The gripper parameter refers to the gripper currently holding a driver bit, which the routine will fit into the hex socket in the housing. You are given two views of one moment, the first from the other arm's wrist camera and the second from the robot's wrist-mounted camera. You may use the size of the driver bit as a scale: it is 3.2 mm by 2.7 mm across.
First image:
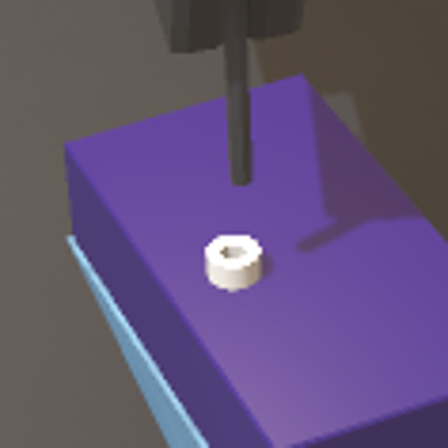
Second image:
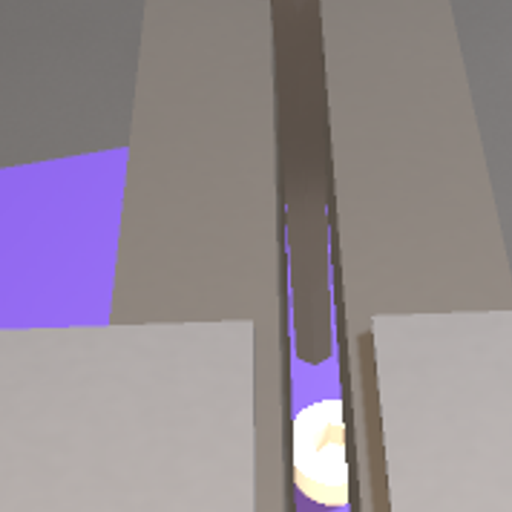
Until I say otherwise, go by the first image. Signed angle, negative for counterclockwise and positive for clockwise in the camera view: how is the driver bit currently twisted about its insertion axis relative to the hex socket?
9°
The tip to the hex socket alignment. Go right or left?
Left
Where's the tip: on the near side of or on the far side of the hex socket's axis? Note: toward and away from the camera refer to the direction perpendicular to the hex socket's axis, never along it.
Near side
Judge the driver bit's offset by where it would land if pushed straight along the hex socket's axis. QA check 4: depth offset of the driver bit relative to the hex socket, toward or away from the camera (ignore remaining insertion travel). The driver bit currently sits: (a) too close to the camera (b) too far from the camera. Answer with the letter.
a
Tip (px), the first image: [241, 180]
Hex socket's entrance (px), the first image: [233, 250]
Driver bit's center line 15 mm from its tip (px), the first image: [237, 84]
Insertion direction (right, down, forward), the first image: [0.08, 0.74, 0.67]
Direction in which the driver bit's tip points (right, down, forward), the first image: [0.08, 0.74, 0.67]
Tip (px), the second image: [313, 348]
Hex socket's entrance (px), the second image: [333, 441]
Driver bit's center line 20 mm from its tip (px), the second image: [306, 202]
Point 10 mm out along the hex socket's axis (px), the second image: [331, 382]
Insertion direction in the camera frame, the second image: [0.09, 0.67, 0.74]
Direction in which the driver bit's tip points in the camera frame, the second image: [0.09, 0.67, 0.74]
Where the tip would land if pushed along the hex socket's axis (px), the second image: [317, 423]
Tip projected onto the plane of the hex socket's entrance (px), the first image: [244, 256]
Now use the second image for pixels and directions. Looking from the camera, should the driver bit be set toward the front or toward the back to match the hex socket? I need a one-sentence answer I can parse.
It should be set toward the front.
